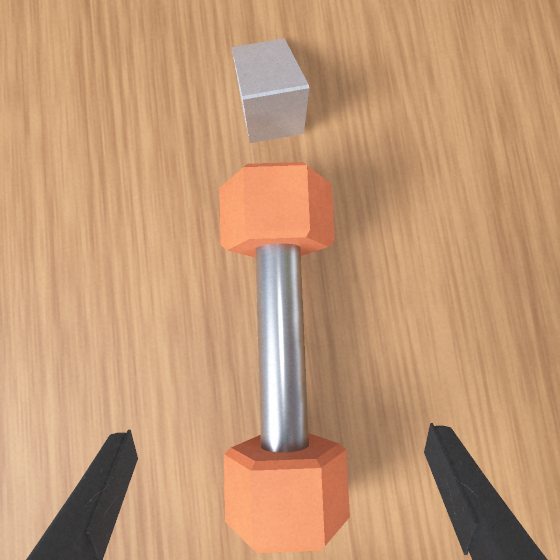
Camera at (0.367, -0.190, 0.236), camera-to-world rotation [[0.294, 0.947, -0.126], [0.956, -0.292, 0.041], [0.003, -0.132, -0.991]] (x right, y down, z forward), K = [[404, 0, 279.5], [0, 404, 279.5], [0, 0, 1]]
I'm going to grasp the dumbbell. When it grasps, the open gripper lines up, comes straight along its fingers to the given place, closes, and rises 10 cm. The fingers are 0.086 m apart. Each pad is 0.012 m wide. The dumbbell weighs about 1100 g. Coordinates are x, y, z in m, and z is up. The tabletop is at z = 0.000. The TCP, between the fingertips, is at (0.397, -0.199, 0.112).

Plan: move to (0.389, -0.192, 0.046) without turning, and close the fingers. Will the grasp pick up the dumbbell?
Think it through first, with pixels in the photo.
Open fingertips: (195, 382) and (381, 378)
Their height above the table: 0.046 m
Way in: clear.
Between the pads: nothing. They close 0.005 m short of it.
Answer: No

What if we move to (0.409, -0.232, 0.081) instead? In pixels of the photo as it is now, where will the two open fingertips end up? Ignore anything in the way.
(84, 479) and (320, 474)
